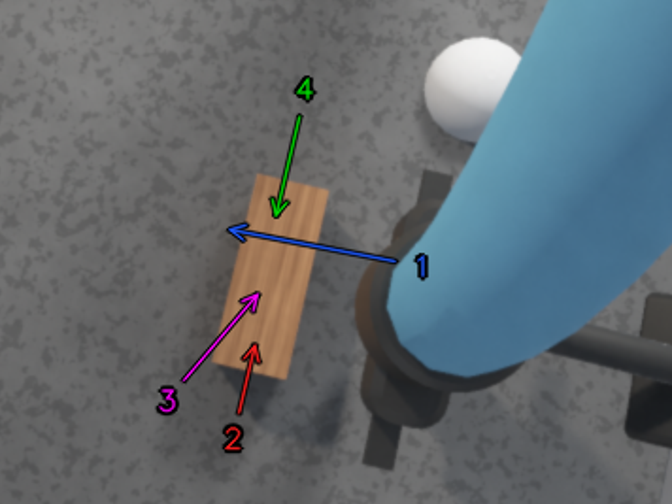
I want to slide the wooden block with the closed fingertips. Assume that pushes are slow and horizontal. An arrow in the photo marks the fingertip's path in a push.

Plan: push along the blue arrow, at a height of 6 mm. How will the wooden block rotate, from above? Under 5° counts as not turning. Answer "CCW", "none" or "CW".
CCW
